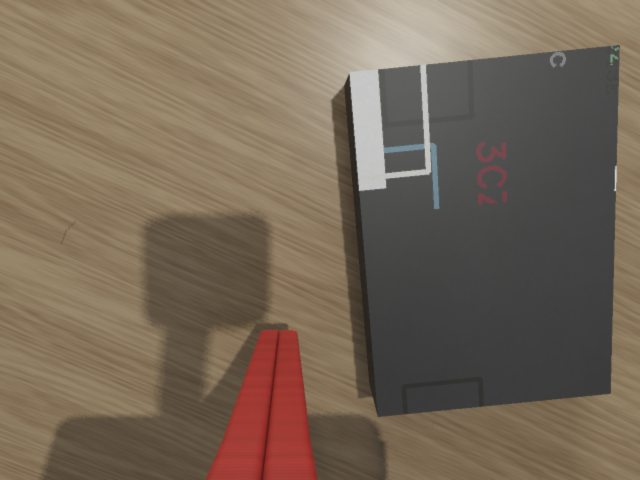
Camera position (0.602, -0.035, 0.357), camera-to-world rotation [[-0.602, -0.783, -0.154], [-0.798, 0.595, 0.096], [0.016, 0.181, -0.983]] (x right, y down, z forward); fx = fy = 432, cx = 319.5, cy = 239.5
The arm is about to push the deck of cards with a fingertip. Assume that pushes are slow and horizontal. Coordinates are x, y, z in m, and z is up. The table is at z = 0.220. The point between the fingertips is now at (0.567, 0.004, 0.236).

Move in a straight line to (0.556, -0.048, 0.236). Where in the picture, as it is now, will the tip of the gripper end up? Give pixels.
(443, 262)

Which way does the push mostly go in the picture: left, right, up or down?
right

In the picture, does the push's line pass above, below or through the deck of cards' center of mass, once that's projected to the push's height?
Through it

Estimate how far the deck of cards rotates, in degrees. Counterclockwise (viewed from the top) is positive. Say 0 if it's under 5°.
0

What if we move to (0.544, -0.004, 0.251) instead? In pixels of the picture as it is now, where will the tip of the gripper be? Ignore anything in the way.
(351, 404)
